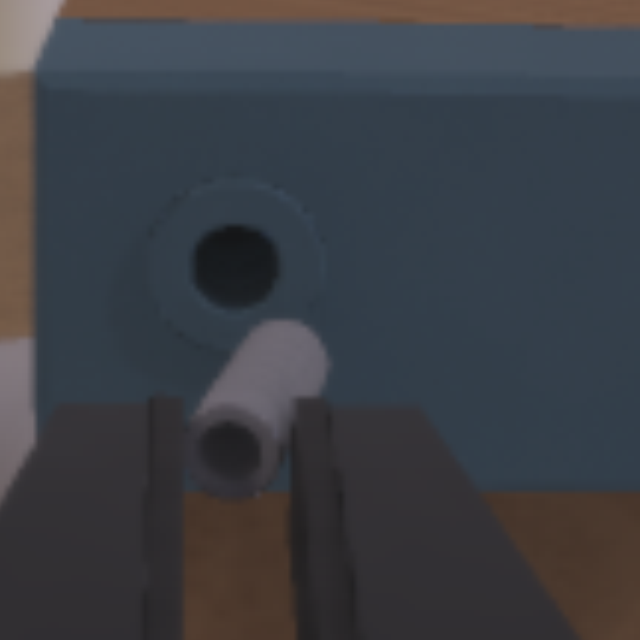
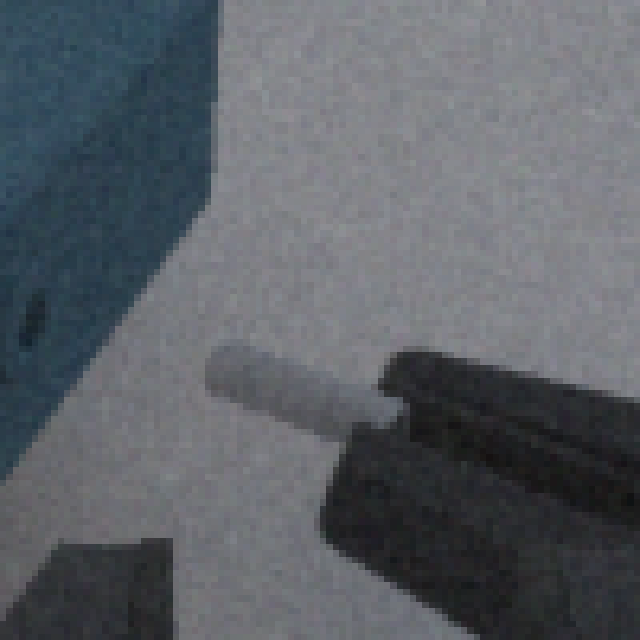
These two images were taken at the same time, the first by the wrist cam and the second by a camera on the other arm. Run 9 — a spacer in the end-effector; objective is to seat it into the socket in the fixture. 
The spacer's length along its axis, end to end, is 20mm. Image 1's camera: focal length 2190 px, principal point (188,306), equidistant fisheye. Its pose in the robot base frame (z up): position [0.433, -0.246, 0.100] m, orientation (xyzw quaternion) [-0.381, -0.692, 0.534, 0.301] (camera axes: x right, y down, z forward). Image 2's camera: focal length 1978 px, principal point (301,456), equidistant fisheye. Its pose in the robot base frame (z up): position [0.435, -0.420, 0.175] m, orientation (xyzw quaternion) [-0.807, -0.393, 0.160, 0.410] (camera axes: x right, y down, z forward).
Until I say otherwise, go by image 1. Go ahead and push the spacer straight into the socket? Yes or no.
No. Tilt the spacer's tail end 12° right, pivoting on its tip. Shift the spacer 2.8 mm left and 1.9 mm up in the image. Then push it straight in.
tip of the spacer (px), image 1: (283,363)
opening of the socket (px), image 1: (235,269)
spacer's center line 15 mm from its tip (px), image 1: (244,427)
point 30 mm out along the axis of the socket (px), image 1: (247,380)
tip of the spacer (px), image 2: (220,365)
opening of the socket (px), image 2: (35,322)
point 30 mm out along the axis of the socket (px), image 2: (313,389)
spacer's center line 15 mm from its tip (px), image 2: (349,414)
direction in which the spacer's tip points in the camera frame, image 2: [-0.87, -0.34, 0.36]
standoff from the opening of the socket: 19.3 mm
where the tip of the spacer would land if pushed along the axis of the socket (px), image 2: (46,324)
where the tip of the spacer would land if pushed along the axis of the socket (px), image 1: (271,293)
